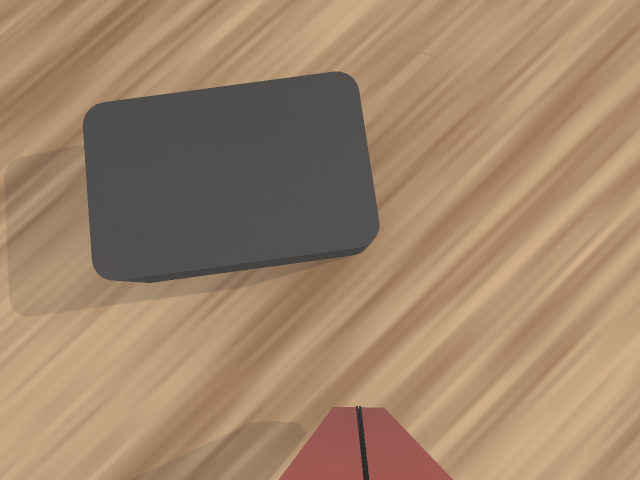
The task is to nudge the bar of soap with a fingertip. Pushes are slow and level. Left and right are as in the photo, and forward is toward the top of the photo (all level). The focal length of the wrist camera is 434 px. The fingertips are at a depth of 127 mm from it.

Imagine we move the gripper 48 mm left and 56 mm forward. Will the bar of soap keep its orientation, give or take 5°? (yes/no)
no
